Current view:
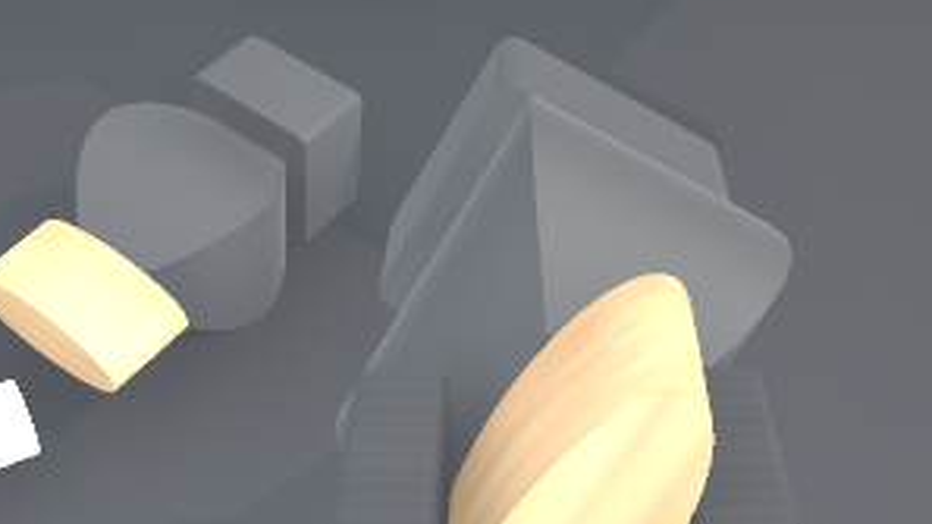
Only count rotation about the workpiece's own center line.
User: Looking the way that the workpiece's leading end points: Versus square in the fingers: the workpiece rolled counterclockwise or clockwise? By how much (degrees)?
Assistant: Clockwise, 30 deg
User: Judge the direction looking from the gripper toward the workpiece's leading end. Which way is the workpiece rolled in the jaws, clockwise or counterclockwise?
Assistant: Clockwise
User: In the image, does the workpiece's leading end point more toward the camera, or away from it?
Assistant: Away
